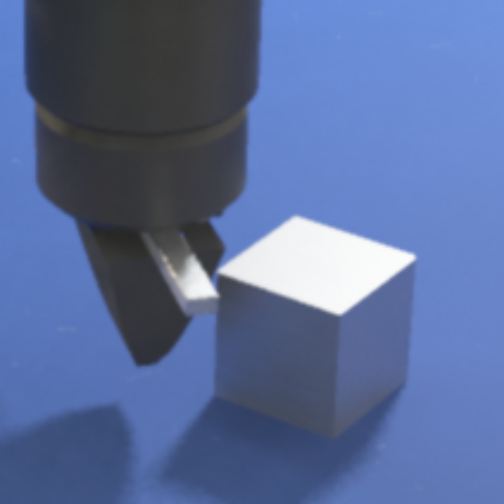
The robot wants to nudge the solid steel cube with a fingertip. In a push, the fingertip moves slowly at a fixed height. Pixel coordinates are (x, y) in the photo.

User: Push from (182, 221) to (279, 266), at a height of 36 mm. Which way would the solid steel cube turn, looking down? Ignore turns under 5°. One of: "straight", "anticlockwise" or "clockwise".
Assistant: straight

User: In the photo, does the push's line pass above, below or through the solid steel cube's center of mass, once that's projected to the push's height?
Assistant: Through it

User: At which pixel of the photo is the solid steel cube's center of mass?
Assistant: (314, 326)

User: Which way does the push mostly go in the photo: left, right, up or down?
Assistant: right
